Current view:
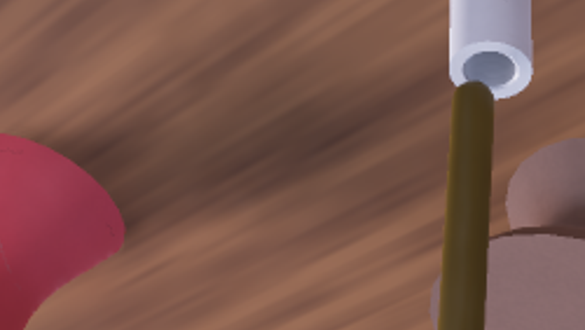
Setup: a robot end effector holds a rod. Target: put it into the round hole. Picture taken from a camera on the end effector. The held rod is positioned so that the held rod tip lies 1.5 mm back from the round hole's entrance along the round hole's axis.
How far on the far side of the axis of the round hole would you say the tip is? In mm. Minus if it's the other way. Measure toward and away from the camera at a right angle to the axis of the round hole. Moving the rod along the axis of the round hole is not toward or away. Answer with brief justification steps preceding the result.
Tip at x=474, y=86, round hole at x=490, y=71
Gap along the axis ≈ 1.5 mm
Pushed straight in, it lands at x=474, y=74
Its miss has a component of 4.0 px away from the camera
Scale that way ≈ 7.29 px/mm
Offset = 4.0 / 7.29 = 0.5 mm
Answer: 0.5
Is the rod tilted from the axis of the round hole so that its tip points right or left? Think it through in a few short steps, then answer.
Tip at x=474, y=86
20 mm back along its center line: x=465, y=257
If it were straight, that would be at x=471, y=256
The difference has a component of 6.8 px left
At about 11.44 px/mm, that's 6.8 / 11.44 = 0.6 mm
Its tail end leans asin(0.6 / 20) = 2° that way, so its tip points right
Answer: Right
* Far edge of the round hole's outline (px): x=490, y=88
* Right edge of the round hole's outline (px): x=516, y=72
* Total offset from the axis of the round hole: 1.6 mm
